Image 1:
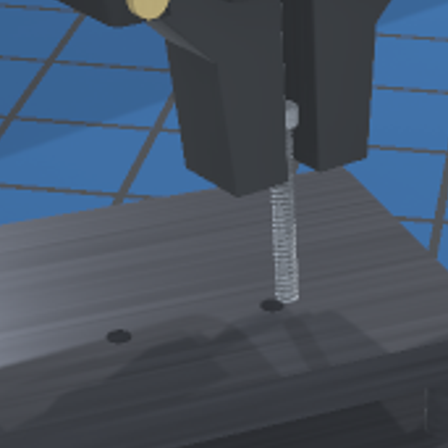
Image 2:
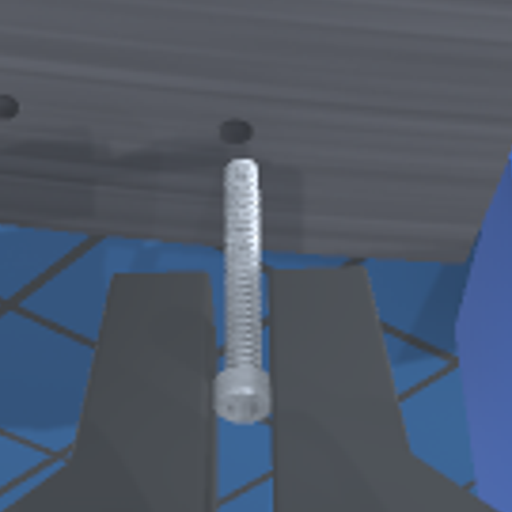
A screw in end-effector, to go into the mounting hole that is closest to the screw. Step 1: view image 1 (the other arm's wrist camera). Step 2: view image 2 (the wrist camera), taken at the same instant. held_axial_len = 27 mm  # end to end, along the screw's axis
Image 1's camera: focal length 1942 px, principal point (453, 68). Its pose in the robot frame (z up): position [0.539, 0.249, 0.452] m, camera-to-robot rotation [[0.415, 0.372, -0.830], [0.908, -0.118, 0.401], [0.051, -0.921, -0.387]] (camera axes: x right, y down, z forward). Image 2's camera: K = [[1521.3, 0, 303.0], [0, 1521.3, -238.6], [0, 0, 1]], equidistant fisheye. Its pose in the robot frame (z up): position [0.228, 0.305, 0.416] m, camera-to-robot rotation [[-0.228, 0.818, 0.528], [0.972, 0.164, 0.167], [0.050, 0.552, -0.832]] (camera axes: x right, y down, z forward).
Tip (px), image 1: (287, 298)
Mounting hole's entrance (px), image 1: (272, 305)
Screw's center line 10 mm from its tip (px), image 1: (284, 228)
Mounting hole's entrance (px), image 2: (234, 132)
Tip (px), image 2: (242, 169)
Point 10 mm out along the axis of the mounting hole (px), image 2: (237, 217)
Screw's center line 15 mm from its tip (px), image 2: (242, 294)
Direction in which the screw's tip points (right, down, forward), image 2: [-0.03, -0.49, 0.87]
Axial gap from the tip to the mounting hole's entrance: 2.1 mm
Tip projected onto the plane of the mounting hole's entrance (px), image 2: (241, 151)
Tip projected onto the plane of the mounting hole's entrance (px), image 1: (286, 312)
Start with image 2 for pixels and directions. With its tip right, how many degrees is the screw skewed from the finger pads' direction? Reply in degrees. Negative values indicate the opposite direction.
0
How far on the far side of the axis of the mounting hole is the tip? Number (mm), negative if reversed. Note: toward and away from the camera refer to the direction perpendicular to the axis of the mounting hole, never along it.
2.7
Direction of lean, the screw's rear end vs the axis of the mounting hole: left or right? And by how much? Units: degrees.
1° left
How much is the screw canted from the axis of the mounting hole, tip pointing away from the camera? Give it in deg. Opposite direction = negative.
4
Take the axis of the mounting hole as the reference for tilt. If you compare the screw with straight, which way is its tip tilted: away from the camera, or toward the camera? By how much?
Away from the camera, 4 degrees
